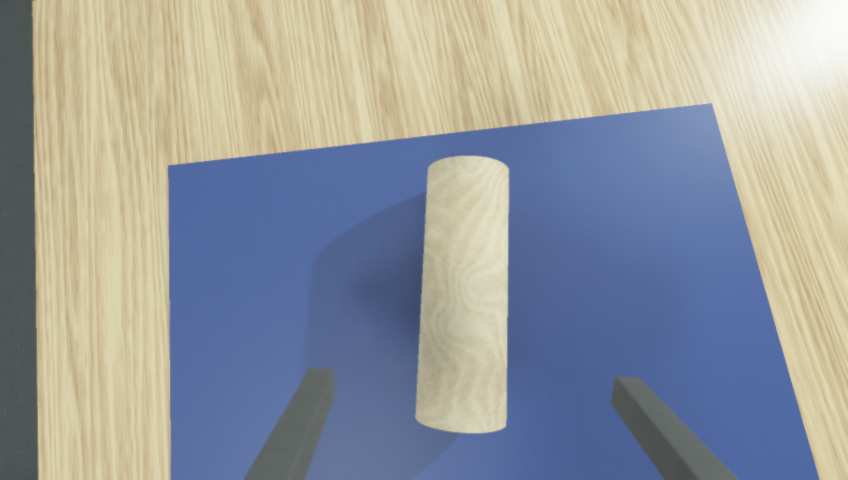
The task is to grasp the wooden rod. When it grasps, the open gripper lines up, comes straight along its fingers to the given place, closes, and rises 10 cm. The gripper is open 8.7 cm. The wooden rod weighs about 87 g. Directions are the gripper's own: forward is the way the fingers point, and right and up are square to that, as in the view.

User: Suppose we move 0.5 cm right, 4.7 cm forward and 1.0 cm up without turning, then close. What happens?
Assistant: It slips out of the fingers as they lift.

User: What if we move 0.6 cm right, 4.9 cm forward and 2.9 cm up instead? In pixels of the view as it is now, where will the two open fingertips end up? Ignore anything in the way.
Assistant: (374, 250) and (584, 257)

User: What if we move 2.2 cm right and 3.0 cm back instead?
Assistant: (397, 460) and (760, 470)

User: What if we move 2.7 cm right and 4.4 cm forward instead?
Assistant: (422, 322) and (628, 328)

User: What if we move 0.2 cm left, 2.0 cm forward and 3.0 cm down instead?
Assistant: (343, 420) and (572, 426)
